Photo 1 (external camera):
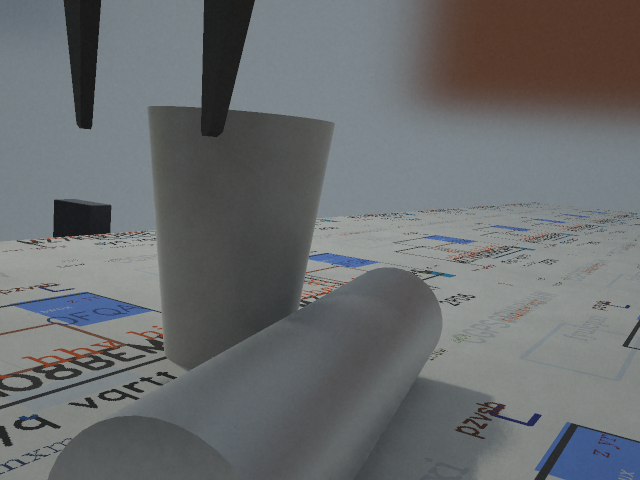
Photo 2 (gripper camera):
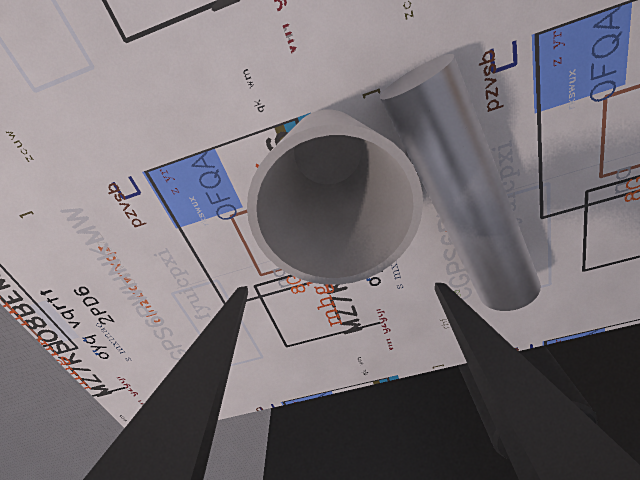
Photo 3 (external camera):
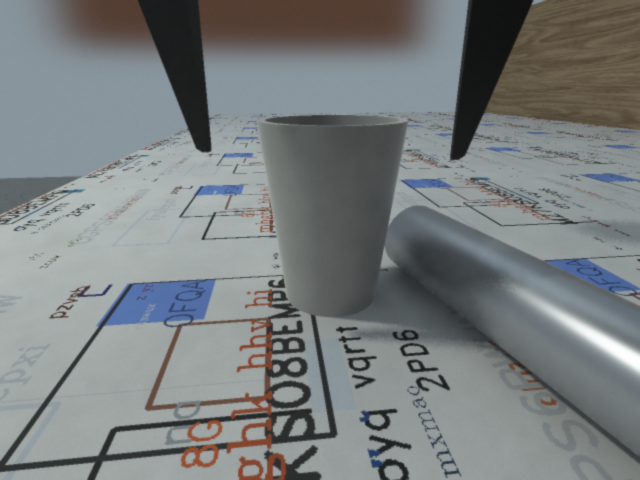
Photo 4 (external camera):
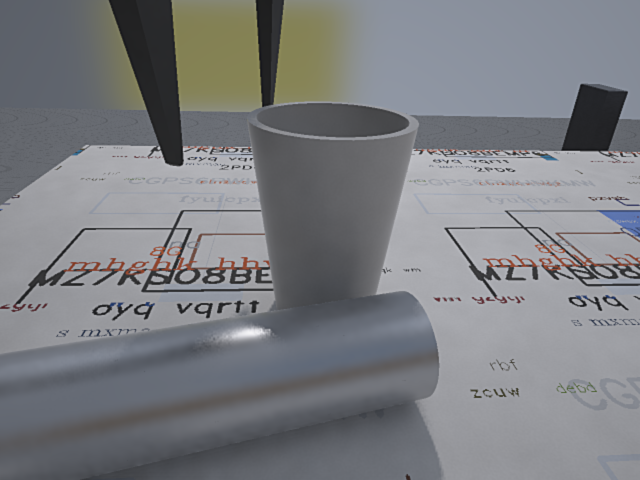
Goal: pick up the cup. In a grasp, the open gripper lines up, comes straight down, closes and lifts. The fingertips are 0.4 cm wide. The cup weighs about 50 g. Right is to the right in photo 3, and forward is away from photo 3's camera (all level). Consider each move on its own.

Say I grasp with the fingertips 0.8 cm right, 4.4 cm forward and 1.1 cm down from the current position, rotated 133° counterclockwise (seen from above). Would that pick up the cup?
Yes

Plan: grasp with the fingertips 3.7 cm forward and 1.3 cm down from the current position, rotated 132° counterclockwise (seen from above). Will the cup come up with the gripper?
Yes.

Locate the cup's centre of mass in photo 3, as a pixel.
(331, 216)

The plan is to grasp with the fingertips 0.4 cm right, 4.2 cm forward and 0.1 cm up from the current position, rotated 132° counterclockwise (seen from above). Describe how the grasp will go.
It's held firmly, and lifts cleanly.

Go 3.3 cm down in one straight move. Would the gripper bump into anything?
No.

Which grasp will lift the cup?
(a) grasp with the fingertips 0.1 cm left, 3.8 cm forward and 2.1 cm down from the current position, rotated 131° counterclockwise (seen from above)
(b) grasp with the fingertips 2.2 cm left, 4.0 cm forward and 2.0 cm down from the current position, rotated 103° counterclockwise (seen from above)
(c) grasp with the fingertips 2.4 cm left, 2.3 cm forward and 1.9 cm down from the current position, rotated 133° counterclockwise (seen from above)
(a)

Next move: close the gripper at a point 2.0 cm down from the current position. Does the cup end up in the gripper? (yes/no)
no

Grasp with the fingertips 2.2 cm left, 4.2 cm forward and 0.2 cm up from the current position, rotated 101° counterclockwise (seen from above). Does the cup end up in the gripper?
No.

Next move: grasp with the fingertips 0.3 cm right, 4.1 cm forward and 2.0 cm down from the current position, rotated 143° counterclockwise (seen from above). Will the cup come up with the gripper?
Yes

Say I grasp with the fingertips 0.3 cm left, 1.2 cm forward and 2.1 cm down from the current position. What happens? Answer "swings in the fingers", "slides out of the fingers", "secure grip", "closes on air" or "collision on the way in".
slides out of the fingers
